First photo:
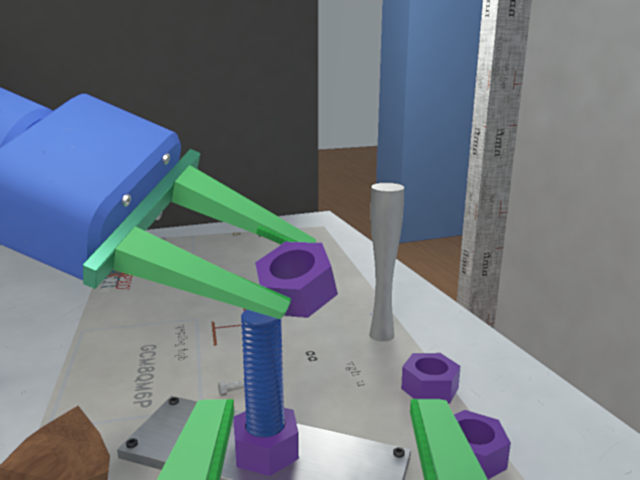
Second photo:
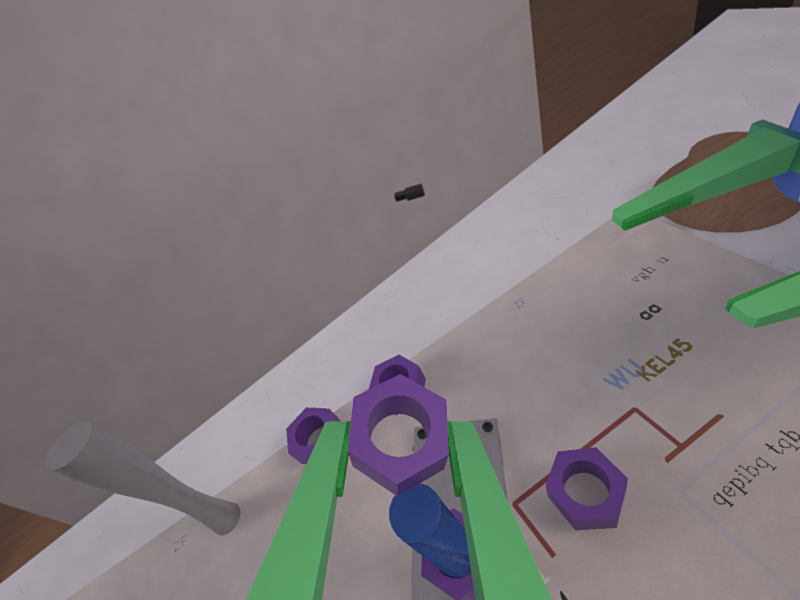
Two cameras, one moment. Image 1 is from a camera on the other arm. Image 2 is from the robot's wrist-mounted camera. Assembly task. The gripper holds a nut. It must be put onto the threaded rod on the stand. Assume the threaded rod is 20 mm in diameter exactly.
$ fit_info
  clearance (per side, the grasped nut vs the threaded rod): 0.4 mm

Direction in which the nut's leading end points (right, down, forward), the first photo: [0.19, 0.80, 0.57]
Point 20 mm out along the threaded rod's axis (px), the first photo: [259, 275]
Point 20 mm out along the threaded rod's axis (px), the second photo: [395, 491]
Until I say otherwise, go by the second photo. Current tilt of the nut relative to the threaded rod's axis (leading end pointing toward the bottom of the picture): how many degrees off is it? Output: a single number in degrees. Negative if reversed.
-6
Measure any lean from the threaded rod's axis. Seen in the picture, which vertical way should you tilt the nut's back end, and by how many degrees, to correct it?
Up, 6°
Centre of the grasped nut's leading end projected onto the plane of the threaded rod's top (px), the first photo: [300, 318]
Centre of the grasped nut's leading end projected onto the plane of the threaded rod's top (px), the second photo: [410, 456]
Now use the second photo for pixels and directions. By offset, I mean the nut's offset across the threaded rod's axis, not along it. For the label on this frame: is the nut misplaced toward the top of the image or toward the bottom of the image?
Top
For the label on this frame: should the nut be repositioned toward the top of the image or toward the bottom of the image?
Bottom
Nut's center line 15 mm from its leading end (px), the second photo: [399, 426]
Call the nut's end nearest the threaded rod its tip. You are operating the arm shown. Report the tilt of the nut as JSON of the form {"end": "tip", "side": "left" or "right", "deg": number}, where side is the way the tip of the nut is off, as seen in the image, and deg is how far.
{"end": "tip", "side": "left", "deg": 19}
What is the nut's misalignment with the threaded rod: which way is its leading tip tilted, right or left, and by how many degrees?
Left, 19 degrees
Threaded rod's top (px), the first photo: [261, 314]
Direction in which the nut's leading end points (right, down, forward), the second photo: [0.00, 0.60, 0.80]
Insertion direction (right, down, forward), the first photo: [0.00, 0.95, 0.33]
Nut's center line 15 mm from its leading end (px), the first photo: [293, 267]
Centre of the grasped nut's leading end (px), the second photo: [399, 441]
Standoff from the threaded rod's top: 13.5 mm
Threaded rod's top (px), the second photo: [413, 510]
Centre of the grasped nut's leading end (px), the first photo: [300, 292]
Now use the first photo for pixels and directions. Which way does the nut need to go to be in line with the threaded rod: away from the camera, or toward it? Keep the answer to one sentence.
It needs to go away from the camera.
